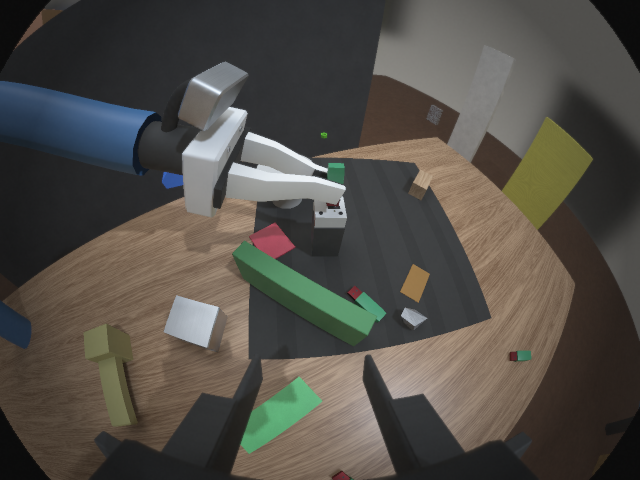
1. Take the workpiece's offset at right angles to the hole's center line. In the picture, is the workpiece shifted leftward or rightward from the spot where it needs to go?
It's shifted leftward.
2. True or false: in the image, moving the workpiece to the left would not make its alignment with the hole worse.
False
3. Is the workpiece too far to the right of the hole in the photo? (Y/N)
N
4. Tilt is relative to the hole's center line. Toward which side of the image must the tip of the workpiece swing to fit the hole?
Left
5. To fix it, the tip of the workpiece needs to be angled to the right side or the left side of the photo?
It needs to be angled to the left side.
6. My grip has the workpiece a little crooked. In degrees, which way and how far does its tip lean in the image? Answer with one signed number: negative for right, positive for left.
-2.3°
